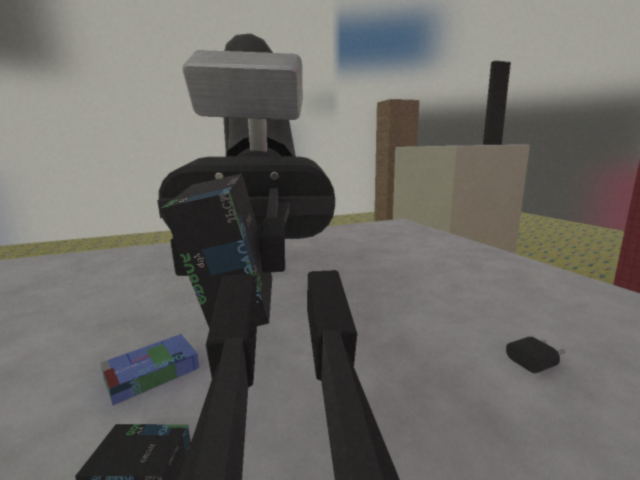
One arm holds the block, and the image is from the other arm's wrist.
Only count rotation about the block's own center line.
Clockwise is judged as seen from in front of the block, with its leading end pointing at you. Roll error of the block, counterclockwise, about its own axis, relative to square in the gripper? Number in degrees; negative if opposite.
+12
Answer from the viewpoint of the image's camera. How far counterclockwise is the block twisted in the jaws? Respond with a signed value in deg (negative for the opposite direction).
+12
